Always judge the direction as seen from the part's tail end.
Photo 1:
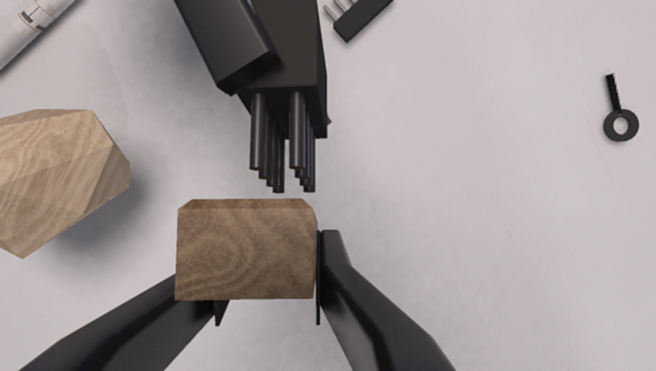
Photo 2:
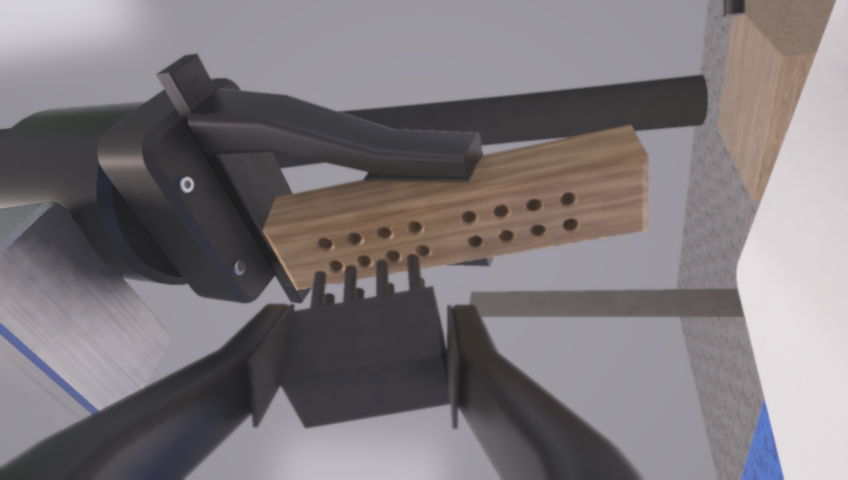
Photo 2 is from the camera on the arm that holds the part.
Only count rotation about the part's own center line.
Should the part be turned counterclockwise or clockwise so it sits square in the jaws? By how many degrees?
clockwise, 10.0°
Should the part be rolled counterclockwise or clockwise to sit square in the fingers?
clockwise
